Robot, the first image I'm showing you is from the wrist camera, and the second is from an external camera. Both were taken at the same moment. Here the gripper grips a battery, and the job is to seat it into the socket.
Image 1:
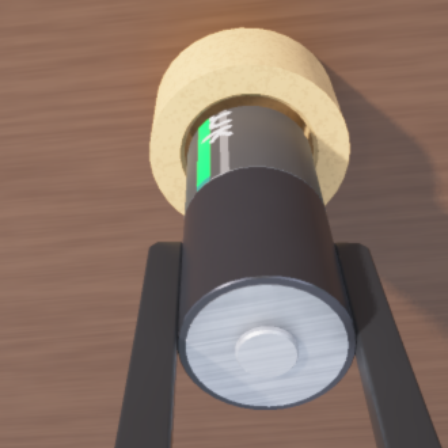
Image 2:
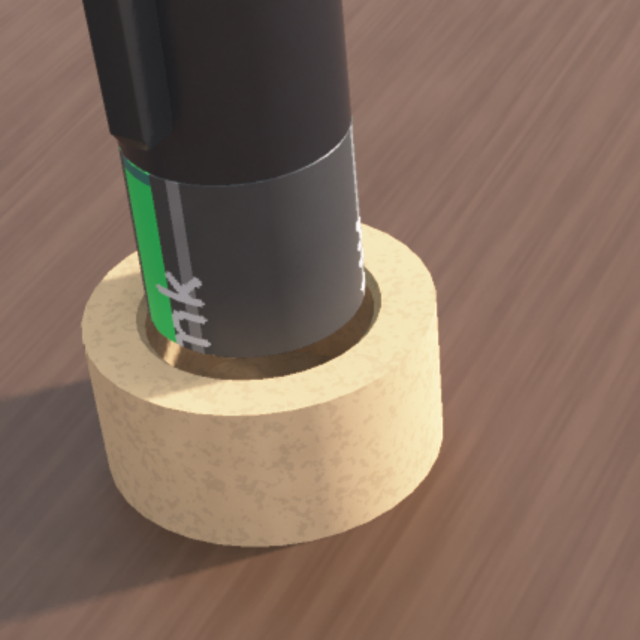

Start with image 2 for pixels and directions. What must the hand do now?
It's lined up and straight, so push it straight in.
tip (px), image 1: [249, 159]
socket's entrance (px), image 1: [249, 154]
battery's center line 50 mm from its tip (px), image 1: [266, 348]
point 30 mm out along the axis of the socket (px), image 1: [257, 248]
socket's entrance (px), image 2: [258, 306]
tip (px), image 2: [256, 295]
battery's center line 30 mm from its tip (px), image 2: [226, 62]
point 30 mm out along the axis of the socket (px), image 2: [228, 75]
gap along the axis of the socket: 1 mm
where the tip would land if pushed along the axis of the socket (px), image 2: [258, 306]
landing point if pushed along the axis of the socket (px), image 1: [248, 155]
